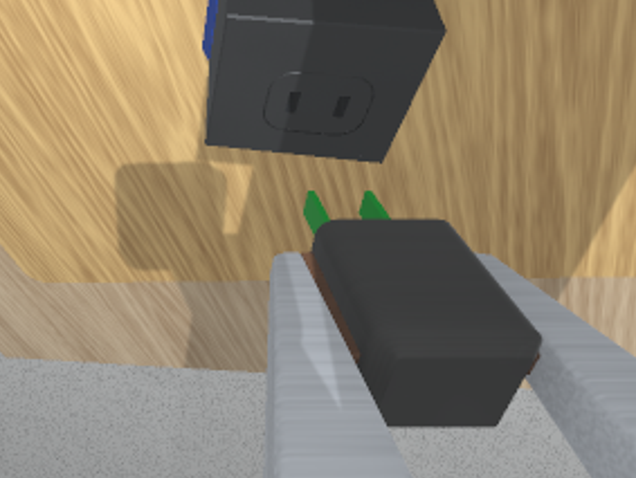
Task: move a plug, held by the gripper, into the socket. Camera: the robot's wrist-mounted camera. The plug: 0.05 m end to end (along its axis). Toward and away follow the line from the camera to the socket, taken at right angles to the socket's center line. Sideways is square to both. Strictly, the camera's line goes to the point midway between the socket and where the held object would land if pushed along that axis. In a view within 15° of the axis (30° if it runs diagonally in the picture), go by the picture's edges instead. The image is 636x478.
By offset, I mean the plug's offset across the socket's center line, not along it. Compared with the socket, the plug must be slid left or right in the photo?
Left
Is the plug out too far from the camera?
No
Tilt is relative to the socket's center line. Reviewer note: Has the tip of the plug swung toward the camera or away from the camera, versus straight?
The tip has swung 11° away from the camera.
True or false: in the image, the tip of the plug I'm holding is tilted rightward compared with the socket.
False
